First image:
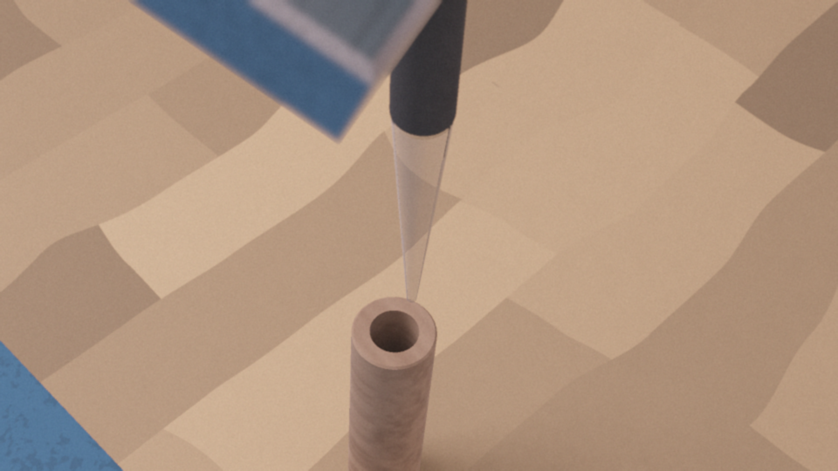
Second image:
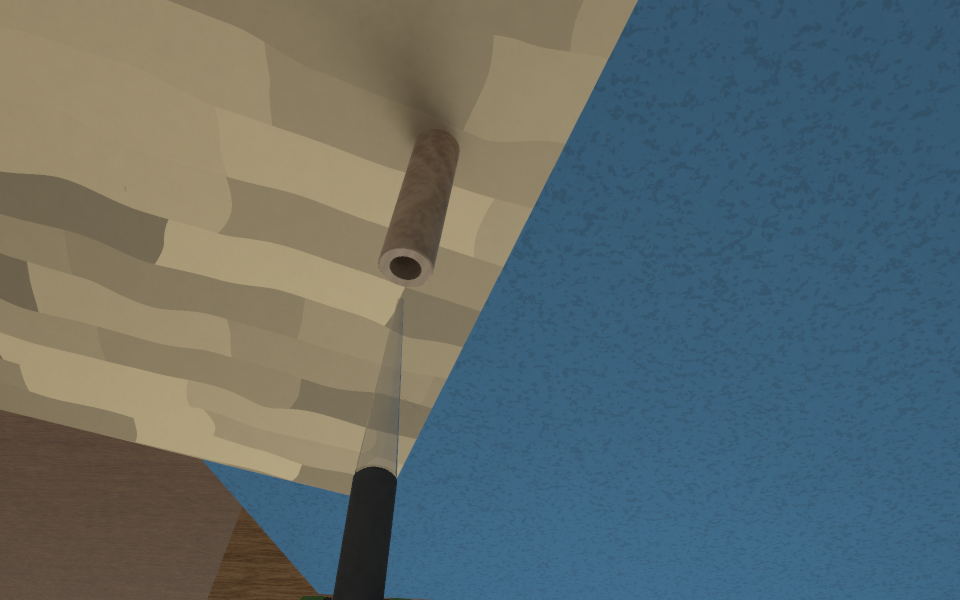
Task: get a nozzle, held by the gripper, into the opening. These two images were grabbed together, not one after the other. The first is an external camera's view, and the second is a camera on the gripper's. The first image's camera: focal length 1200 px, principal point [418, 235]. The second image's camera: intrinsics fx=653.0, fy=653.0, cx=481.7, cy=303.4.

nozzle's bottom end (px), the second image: [400, 300]
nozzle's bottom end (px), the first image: [411, 298]
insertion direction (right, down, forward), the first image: [-0.06, 0.60, 0.80]
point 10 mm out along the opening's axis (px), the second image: [398, 293]
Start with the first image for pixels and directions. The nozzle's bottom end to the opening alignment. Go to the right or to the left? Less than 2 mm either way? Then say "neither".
left
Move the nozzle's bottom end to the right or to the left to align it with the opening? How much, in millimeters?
2.5 mm left
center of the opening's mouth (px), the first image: [394, 331]
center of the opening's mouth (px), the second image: [405, 268]
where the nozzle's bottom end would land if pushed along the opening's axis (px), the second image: [411, 259]
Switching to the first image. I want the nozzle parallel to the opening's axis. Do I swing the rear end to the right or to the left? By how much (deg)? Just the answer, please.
1.0 deg right
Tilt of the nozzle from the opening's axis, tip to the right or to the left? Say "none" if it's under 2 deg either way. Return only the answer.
none
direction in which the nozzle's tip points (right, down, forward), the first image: [-0.03, 0.53, 0.85]
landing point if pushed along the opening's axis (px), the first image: [407, 346]
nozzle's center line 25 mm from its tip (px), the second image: [389, 376]
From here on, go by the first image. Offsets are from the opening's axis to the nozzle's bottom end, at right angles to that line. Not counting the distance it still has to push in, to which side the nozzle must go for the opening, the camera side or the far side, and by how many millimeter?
To the far side, 3.1 mm.
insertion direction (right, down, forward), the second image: [0.10, -0.72, 0.69]
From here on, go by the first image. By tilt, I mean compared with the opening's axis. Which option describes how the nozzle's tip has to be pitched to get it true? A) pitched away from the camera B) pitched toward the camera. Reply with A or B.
B
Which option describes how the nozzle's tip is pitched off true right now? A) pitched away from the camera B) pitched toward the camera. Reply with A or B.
A
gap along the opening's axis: 15.6 mm
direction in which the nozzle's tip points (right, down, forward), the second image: [0.01, -0.71, 0.70]
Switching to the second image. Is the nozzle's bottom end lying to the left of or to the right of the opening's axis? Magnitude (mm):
0.9 mm right
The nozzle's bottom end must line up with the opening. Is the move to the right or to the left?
left
